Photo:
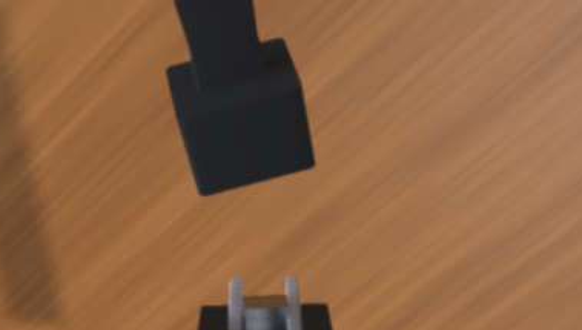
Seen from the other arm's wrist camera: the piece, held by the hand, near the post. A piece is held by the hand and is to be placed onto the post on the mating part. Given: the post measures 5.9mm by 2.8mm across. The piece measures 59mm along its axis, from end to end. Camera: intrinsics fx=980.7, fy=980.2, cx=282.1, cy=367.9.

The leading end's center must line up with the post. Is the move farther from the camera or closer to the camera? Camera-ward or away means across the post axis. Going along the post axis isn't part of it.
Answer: Closer

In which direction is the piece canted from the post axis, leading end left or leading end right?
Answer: Right

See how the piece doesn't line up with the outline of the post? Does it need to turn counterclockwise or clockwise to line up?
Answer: clockwise

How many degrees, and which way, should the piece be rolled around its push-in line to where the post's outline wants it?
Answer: 5.5° clockwise.

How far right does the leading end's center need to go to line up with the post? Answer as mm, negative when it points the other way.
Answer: 2

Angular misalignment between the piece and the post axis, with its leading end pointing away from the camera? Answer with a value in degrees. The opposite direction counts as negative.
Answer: 8.4

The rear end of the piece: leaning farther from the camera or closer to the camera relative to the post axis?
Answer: Closer

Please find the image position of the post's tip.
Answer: [265, 301]

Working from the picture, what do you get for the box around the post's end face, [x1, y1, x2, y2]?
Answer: [242, 294, 288, 308]

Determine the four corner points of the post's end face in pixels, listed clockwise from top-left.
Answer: [242, 296], [286, 294], [288, 306], [243, 308]

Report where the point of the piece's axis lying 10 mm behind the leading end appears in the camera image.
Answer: [234, 87]

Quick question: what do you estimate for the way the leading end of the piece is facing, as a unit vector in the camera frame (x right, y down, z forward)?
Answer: [0.17, 0.65, 0.74]

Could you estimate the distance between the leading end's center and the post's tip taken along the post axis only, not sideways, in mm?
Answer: 18

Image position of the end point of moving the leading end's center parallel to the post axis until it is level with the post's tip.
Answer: [252, 273]
